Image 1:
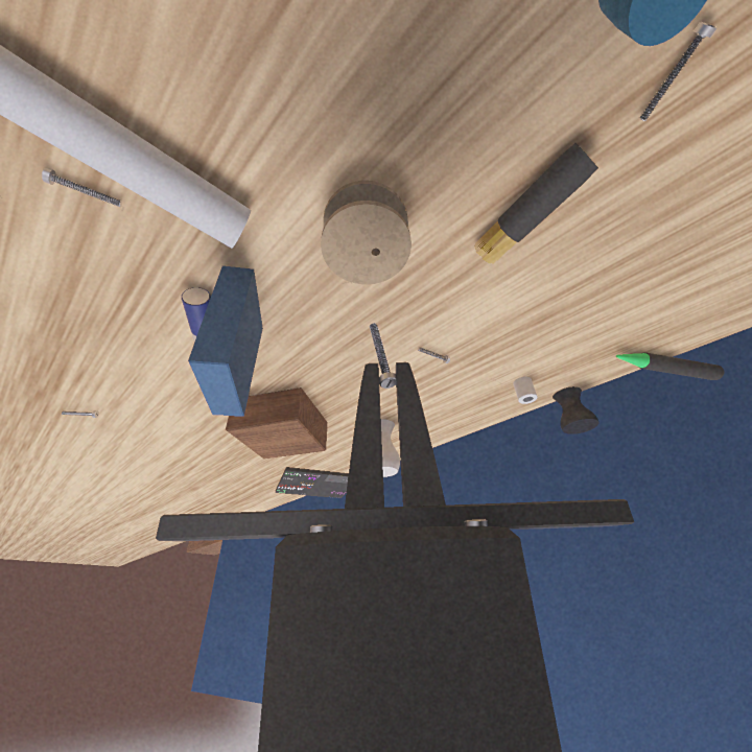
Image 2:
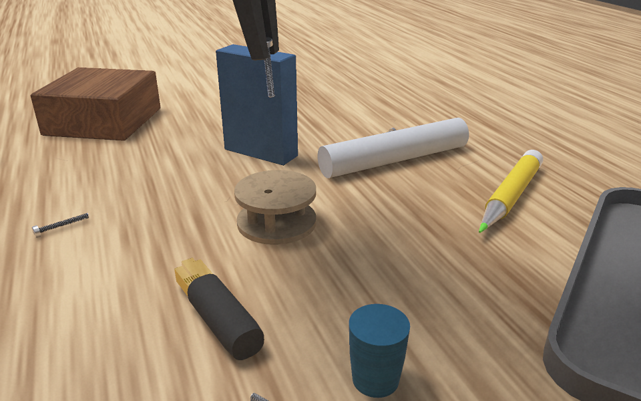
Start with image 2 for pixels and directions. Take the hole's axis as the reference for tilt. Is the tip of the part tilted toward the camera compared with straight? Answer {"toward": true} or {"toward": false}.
{"toward": false}
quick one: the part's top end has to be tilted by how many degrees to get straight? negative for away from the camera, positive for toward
-9°
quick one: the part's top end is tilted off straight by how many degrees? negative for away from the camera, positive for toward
+9°
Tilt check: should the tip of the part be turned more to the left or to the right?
left
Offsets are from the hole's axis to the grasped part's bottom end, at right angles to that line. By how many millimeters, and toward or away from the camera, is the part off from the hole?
0.8 mm away from the camera.
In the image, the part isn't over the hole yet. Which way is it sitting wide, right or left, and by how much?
Right, 3.5 mm
